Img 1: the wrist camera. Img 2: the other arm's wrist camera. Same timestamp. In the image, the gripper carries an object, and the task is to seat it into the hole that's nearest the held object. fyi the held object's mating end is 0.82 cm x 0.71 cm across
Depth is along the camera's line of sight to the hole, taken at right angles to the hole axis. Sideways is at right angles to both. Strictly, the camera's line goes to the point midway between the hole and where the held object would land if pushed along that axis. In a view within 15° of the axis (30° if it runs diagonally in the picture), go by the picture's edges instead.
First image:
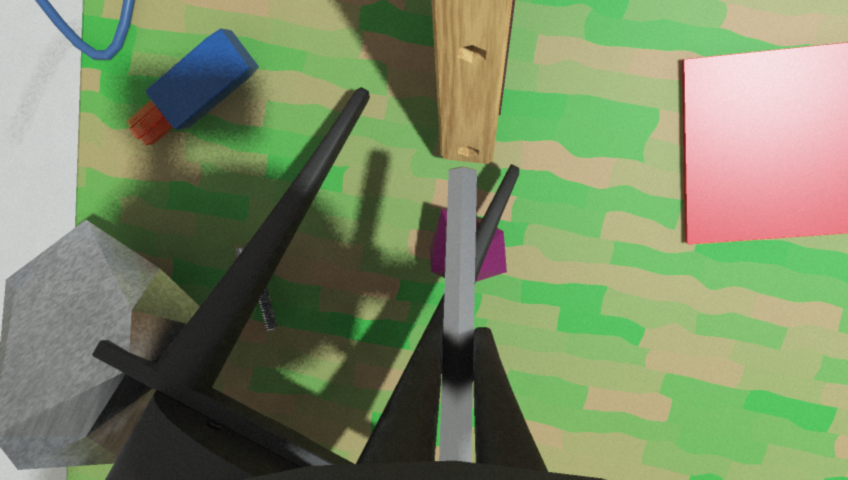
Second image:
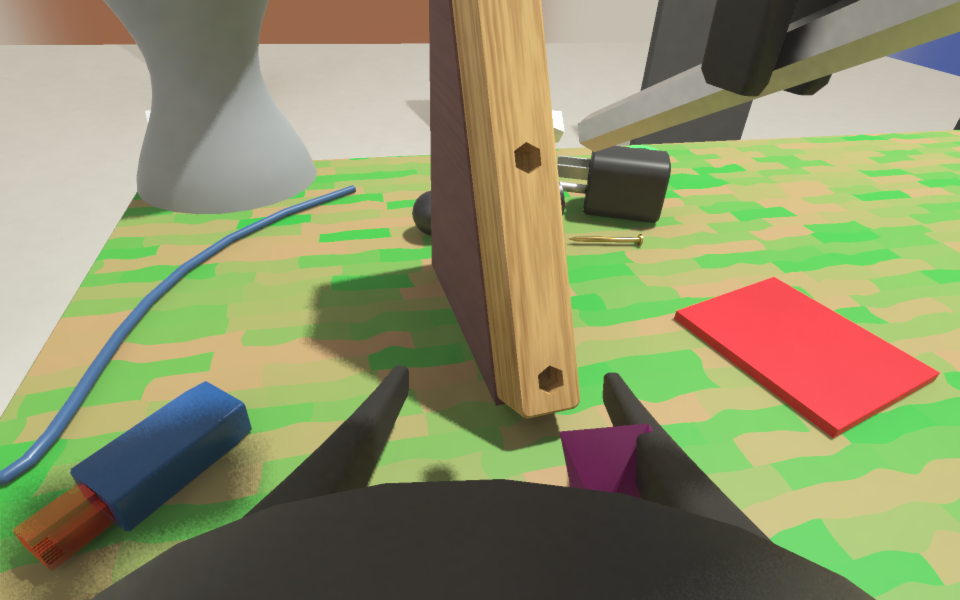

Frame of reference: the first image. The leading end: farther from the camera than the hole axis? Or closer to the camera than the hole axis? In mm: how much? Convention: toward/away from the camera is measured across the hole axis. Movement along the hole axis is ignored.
farther, 0.5 mm
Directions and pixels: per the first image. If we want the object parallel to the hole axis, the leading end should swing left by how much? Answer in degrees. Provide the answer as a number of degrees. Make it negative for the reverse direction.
-6
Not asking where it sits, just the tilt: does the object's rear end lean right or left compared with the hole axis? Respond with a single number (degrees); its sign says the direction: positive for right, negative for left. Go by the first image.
6
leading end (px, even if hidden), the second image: [591, 133]
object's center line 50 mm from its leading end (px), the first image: [457, 371]
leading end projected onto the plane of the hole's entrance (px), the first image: [478, 55]
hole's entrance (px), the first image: [472, 54]
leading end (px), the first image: [462, 171]
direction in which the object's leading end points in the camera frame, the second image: [-0.37, -0.06, 0.93]
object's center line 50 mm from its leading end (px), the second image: [800, 51]
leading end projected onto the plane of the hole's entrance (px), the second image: [533, 159]
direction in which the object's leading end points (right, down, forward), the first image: [0.04, -0.96, 0.28]
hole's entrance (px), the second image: [527, 158]
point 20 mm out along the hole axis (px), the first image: [462, 121]
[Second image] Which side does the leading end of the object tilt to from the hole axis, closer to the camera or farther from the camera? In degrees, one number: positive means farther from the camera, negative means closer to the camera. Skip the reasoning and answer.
-5
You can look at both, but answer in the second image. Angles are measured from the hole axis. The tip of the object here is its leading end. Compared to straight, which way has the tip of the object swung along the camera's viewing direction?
Toward the camera
